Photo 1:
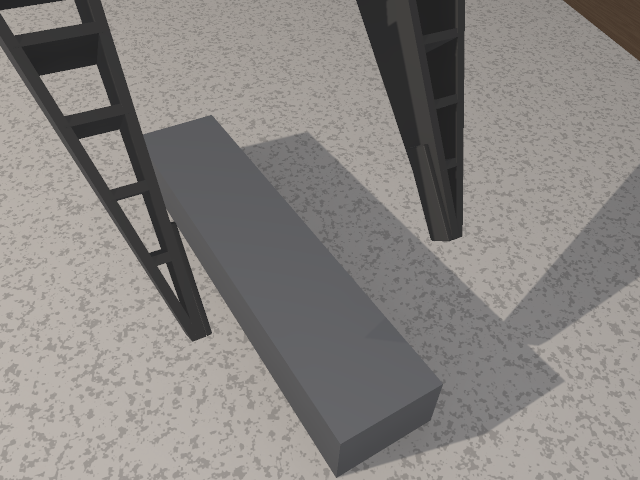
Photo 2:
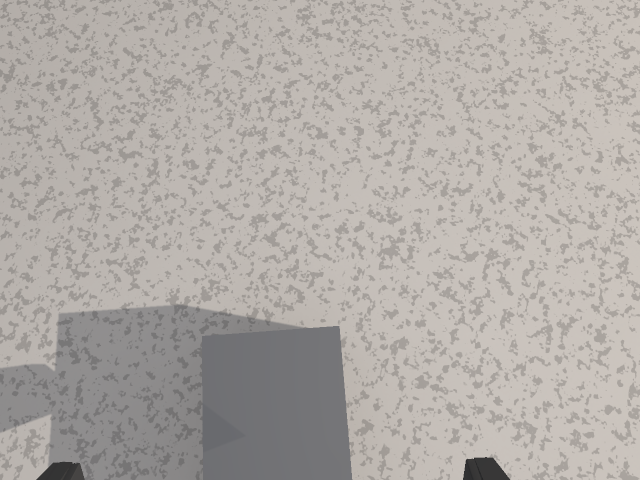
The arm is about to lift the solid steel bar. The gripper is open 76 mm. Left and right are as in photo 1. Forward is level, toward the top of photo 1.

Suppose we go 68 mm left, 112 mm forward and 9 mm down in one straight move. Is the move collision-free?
Yes.
